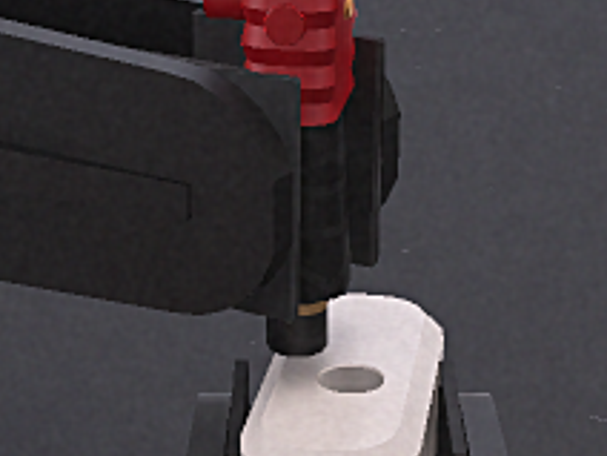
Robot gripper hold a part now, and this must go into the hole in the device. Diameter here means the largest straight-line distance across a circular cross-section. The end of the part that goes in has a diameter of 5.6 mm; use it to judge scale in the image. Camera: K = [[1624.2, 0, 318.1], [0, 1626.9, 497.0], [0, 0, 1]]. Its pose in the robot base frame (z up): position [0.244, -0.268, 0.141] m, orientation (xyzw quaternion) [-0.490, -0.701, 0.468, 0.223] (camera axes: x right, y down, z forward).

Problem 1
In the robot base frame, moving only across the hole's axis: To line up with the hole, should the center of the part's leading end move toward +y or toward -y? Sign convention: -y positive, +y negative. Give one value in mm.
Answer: -5.6
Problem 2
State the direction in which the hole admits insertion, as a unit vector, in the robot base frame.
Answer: [0.03, -0.15, -0.99]
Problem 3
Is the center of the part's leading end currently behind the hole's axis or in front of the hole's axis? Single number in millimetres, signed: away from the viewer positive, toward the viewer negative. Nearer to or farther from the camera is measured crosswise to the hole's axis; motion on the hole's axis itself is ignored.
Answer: +2.7
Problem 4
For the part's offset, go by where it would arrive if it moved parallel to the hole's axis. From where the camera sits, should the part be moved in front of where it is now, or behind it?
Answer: in front
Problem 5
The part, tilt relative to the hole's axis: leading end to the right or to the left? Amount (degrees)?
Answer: Left, 1 degree
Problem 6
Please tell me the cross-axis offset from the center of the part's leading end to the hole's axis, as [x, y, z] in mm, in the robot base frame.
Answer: [0.4, 5.6, -0.8]
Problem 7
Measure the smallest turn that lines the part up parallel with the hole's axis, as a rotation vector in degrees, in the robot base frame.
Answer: [1, 0, 0]
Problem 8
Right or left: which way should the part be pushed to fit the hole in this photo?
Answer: It should be pushed to the right.
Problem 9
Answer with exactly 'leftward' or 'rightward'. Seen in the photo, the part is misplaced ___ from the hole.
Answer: leftward
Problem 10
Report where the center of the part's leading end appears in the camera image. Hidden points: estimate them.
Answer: (296, 345)
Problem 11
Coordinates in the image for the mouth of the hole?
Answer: (351, 378)
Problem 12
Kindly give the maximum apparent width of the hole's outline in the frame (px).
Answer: 65 px
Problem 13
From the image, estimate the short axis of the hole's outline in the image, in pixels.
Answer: 28 px
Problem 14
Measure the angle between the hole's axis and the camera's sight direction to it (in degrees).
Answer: 65 degrees
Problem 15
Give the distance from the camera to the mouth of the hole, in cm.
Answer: 14.9 cm
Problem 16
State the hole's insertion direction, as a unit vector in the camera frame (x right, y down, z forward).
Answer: [0.00, 0.87, 0.50]
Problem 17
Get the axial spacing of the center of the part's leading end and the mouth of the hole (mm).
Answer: 2.1 mm
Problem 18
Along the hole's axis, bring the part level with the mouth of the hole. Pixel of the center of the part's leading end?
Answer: (297, 365)
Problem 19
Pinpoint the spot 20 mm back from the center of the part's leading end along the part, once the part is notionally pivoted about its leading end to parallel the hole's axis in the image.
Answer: (295, 132)
